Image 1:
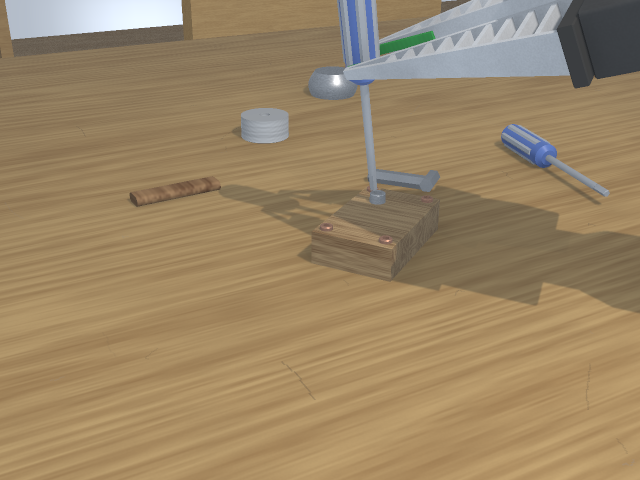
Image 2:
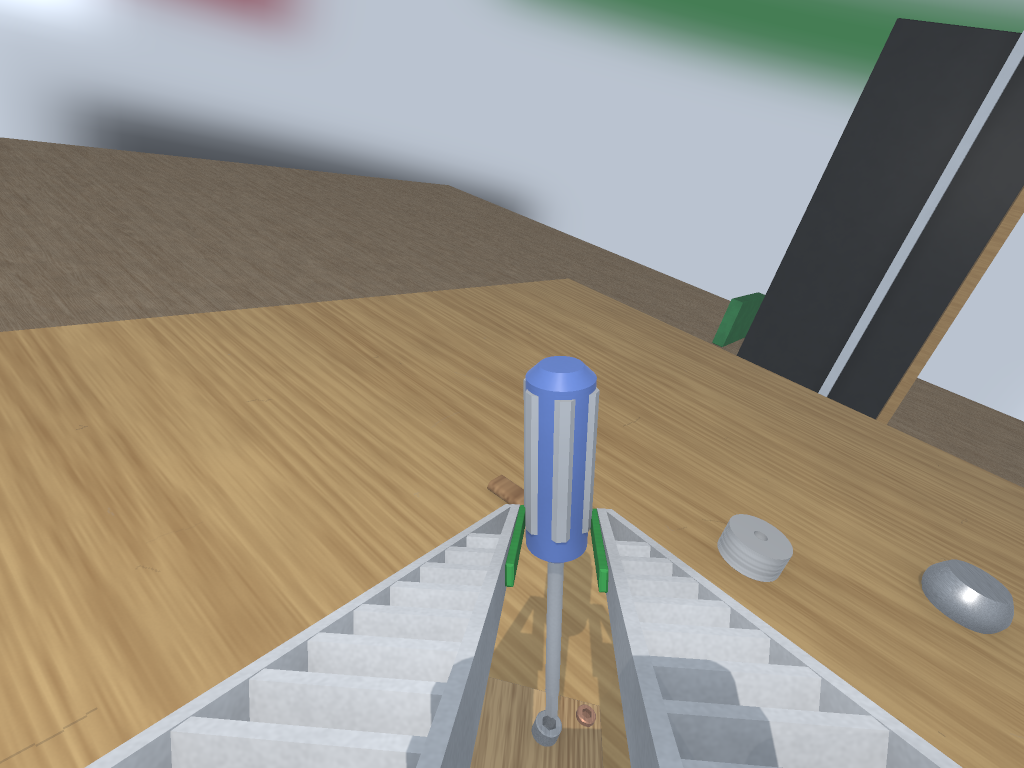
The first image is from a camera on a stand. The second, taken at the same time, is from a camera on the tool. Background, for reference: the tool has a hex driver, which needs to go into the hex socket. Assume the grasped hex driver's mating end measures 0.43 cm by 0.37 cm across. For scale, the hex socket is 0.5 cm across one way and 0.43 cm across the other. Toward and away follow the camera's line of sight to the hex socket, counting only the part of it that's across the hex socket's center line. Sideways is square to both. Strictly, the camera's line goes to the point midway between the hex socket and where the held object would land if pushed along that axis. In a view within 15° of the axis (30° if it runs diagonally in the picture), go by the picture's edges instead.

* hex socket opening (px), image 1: [377, 192]
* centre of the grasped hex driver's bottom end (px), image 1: [373, 189]
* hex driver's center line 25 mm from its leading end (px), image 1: [370, 149]
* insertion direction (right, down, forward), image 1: [0.00, 0.90, 0.43]
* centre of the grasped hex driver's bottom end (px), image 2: [551, 712]
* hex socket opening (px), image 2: [549, 722]
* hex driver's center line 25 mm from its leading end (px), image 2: [553, 655]
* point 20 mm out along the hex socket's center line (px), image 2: [568, 681]
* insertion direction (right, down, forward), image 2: [-0.25, 0.87, 0.43]
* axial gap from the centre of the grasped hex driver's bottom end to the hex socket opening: 1.5 mm
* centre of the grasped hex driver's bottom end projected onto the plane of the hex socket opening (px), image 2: [550, 714]
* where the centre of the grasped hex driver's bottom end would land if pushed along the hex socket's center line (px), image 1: [373, 191]
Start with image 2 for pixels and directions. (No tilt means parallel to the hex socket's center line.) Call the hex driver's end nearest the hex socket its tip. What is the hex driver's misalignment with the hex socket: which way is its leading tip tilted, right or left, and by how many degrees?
Right, 14 degrees
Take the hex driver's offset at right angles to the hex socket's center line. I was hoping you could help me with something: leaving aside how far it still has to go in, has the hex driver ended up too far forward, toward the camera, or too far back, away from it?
back
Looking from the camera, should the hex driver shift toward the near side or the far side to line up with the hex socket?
Near side
